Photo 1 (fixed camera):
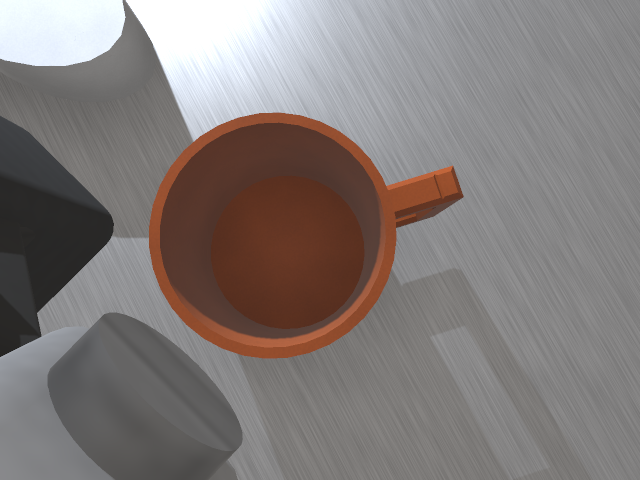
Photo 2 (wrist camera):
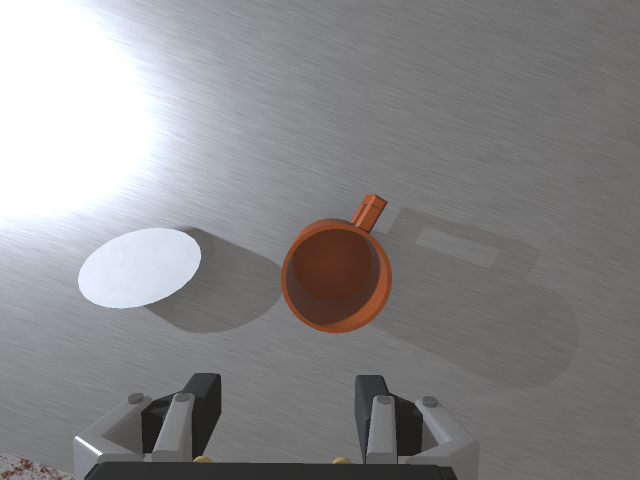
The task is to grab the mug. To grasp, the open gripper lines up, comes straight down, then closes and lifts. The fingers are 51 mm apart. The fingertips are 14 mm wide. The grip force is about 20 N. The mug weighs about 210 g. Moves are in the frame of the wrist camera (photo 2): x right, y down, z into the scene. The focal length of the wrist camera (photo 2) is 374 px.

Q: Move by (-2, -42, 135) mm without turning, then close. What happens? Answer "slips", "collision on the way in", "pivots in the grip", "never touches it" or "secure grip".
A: secure grip

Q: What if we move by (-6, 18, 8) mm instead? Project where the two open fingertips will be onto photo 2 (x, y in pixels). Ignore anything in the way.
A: (211, 429) and (337, 430)

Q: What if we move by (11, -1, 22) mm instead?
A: (260, 370) and (375, 371)

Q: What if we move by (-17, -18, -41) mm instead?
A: (118, 390) and (305, 392)
